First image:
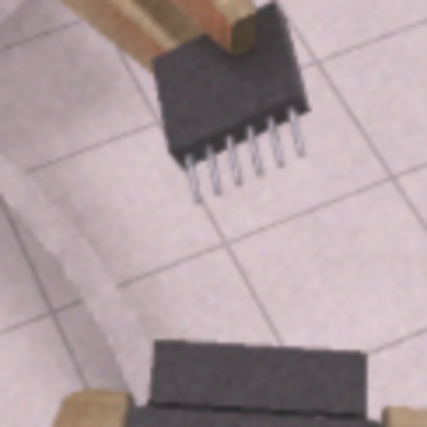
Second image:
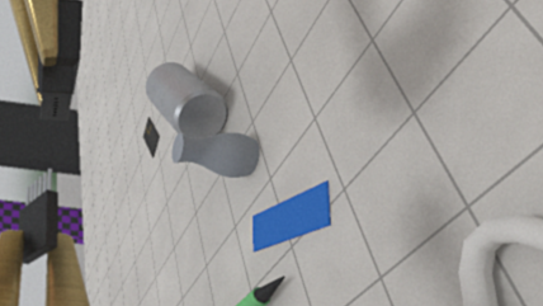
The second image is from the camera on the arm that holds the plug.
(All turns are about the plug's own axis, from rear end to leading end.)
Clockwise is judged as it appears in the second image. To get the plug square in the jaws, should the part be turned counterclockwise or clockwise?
counterclockwise

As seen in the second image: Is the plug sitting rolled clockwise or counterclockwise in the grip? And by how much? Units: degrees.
27° clockwise

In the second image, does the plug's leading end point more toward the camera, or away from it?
away
